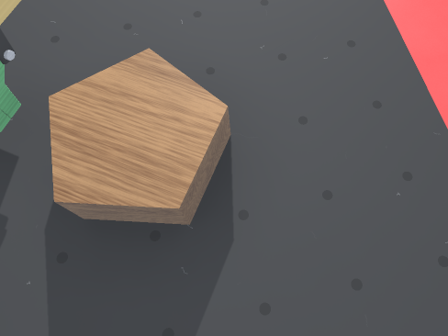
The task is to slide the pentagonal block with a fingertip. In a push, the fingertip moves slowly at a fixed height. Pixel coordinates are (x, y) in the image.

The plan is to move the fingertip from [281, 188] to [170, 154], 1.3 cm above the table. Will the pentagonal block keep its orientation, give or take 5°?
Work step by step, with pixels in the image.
In the image, it goes mostly left.
The center of mass is at [141, 141].
The push's line passes through the center of mass.
Pushing left, through the center of mass, slides it with almost no turn.
Answer: Yes
